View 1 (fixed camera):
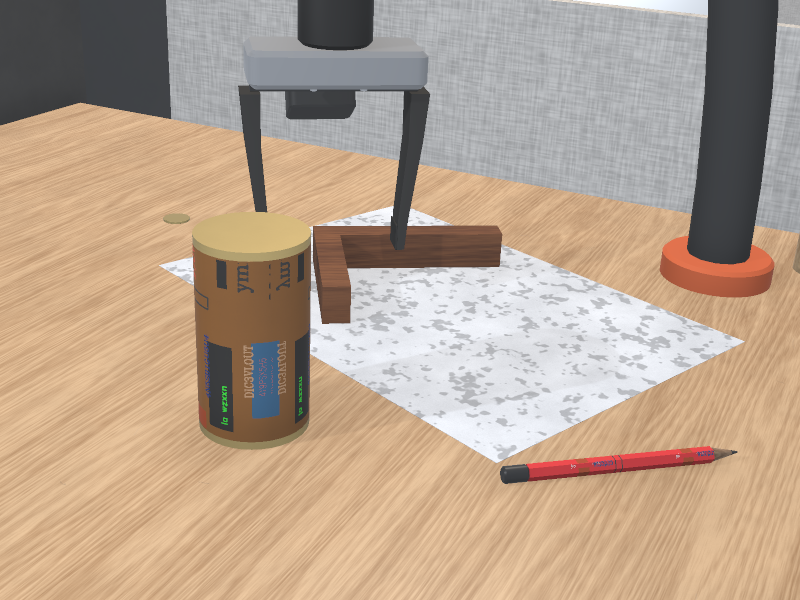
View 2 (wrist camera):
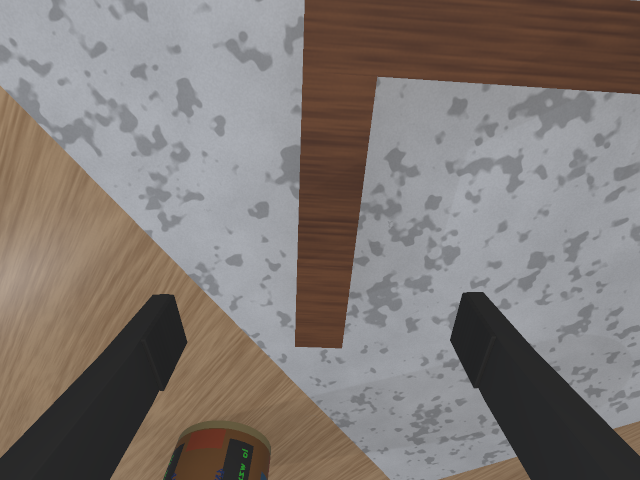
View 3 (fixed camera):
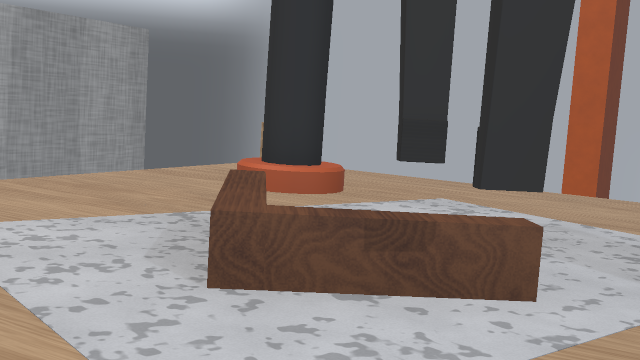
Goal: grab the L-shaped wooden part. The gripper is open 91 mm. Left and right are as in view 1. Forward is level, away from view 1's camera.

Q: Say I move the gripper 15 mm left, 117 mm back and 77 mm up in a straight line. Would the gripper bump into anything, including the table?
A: No
